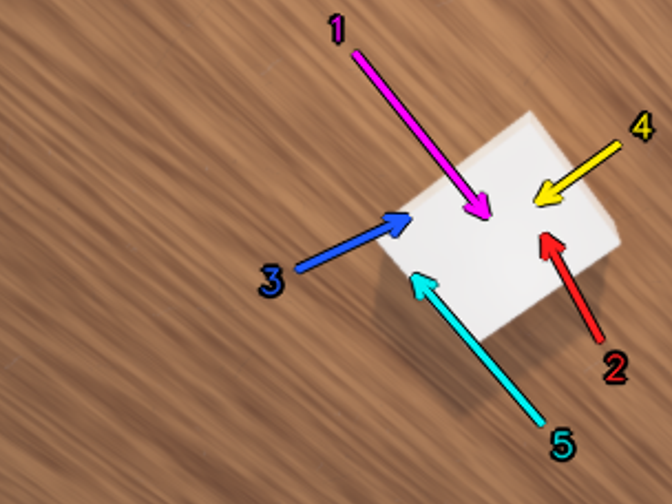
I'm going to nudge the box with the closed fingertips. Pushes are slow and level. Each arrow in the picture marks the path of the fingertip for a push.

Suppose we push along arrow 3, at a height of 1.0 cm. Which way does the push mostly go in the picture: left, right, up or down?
right

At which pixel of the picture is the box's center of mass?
(500, 230)

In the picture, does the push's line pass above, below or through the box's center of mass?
Above it

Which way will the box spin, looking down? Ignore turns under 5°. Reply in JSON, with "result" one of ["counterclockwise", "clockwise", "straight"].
{"result": "clockwise"}
